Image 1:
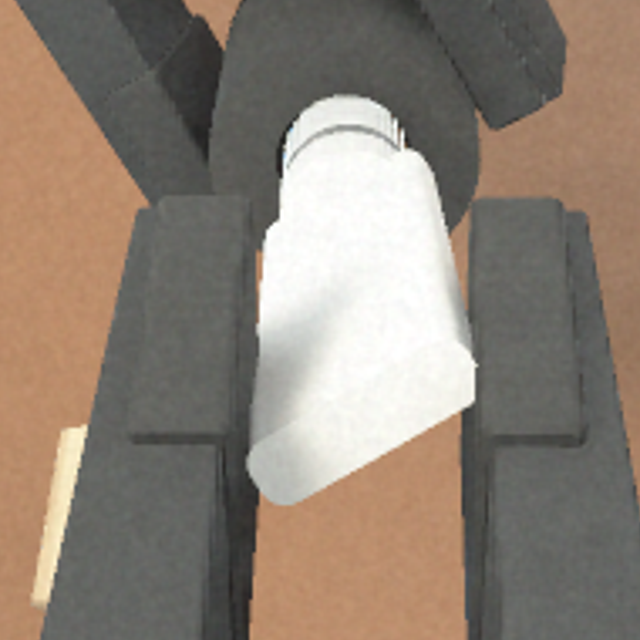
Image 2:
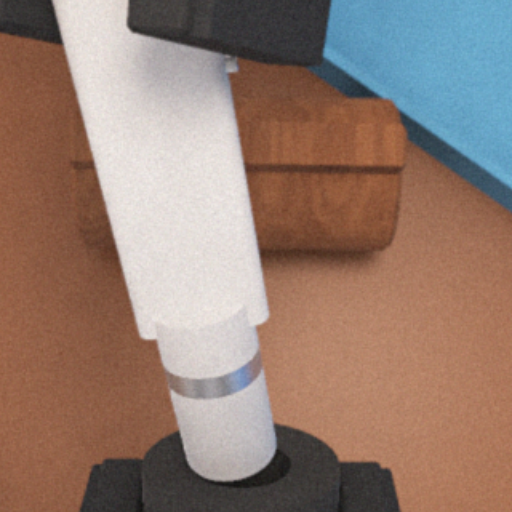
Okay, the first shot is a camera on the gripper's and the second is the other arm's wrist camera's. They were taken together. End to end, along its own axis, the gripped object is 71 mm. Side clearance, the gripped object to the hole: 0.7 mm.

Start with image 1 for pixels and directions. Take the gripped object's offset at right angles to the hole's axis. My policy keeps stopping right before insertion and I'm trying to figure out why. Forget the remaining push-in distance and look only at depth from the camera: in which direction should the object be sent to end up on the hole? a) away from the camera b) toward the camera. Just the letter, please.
a

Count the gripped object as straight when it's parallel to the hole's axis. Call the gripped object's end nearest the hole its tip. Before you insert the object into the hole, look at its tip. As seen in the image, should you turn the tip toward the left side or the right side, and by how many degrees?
The right side, 2 degrees

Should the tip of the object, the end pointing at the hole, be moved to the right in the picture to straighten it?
Yes

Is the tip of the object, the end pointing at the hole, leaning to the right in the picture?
No

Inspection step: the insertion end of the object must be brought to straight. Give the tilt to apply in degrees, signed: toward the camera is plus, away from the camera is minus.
15°

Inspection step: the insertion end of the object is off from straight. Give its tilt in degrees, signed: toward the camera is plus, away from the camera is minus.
-15°
